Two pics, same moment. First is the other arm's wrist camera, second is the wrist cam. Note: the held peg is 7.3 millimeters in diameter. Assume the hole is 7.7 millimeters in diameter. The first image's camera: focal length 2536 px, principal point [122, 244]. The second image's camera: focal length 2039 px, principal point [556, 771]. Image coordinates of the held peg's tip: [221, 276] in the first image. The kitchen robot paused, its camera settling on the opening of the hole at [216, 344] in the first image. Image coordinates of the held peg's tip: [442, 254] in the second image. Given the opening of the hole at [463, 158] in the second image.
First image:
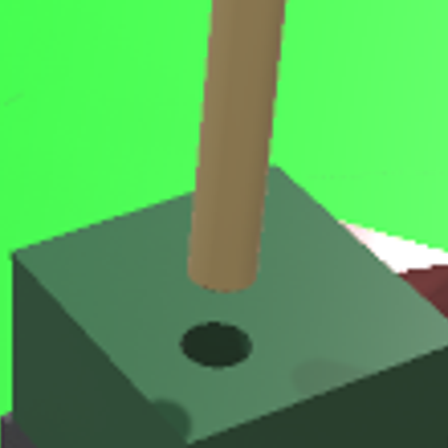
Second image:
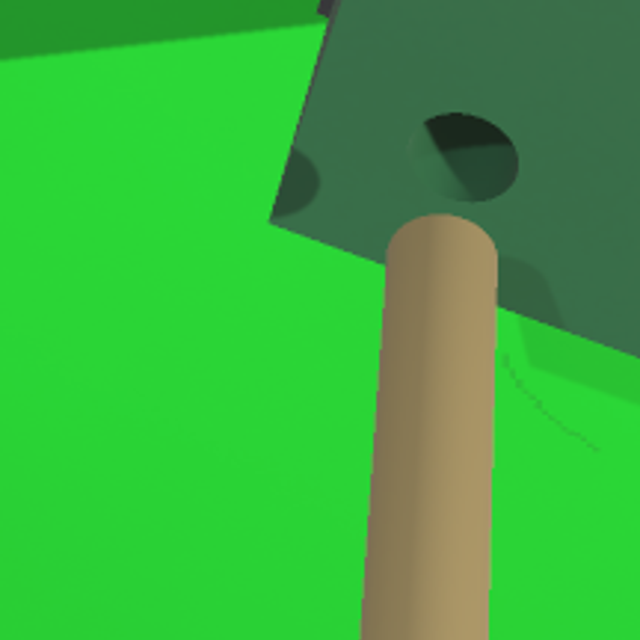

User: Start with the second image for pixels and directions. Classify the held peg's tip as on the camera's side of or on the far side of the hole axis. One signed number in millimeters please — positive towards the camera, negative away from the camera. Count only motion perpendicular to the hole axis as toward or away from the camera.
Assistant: 0
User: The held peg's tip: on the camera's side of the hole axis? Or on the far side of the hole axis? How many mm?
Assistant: 0 mm
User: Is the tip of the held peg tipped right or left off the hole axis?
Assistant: Left
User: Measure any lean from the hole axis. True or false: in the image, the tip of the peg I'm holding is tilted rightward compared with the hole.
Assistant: False
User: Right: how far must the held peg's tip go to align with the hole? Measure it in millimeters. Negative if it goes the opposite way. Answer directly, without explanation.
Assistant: 0
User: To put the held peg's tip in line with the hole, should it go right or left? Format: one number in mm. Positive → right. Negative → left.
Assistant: 0
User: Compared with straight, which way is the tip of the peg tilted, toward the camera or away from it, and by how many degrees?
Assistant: Away from the camera, 4°
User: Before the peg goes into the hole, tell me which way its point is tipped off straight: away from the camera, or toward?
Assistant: Away
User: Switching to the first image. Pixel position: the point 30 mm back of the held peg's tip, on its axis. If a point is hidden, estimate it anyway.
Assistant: [247, 12]
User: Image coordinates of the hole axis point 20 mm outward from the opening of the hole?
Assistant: [225, 191]
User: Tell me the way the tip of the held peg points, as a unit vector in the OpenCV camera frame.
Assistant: [-0.07, 0.87, 0.48]
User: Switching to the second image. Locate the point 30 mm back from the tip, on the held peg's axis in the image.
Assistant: [425, 603]
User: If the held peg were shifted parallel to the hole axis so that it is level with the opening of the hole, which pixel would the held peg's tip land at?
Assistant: [464, 160]
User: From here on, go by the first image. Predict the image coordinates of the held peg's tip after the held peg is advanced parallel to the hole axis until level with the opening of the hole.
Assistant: [217, 345]
